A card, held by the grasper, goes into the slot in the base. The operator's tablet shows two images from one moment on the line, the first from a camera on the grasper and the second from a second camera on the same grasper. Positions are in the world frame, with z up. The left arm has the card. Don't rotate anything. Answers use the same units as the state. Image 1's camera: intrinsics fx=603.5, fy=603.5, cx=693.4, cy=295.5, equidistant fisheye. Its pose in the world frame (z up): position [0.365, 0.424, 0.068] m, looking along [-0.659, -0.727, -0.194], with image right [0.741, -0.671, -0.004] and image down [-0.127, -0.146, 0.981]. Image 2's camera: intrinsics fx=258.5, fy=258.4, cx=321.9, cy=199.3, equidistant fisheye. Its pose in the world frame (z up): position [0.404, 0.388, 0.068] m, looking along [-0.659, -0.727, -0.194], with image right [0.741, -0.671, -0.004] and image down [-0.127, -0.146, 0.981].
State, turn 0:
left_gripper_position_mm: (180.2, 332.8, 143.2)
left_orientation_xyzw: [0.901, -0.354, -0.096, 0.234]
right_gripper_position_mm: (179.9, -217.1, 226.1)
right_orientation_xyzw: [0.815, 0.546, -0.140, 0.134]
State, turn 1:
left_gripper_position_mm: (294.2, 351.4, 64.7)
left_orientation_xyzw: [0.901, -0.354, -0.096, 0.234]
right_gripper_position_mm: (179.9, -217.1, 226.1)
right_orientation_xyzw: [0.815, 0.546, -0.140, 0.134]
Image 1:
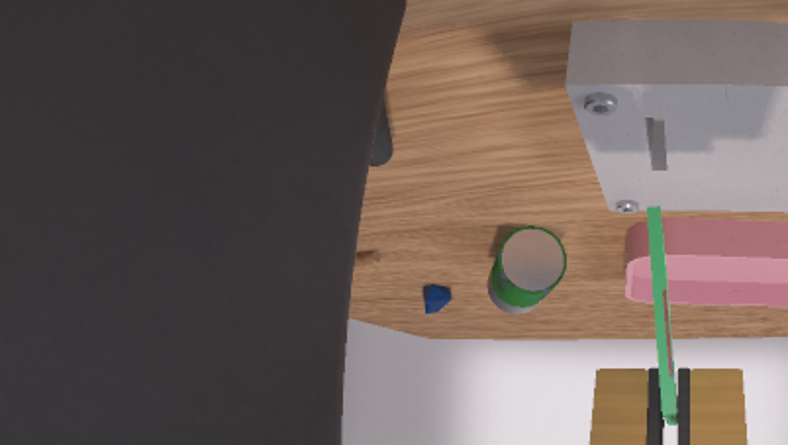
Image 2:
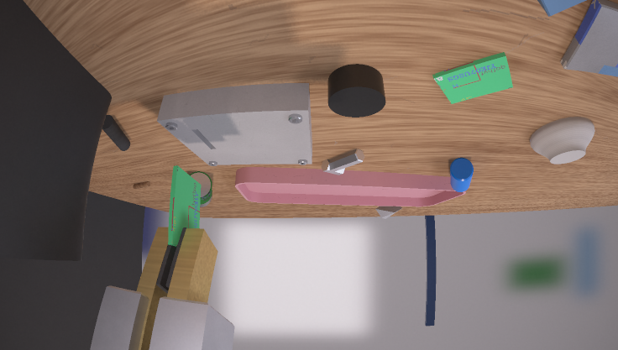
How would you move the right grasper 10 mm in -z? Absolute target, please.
(179.9, -217.1, 216.1)
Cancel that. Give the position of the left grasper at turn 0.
(180.2, 332.8, 143.2)
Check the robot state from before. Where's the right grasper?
(179.9, -217.1, 226.1)
